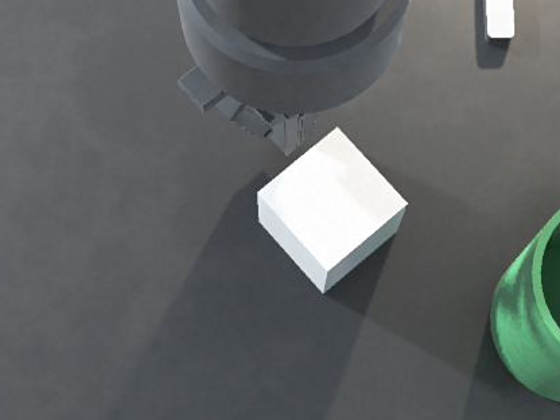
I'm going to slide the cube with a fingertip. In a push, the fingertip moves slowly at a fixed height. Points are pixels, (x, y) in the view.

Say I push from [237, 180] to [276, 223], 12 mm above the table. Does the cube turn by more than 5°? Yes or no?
Yes
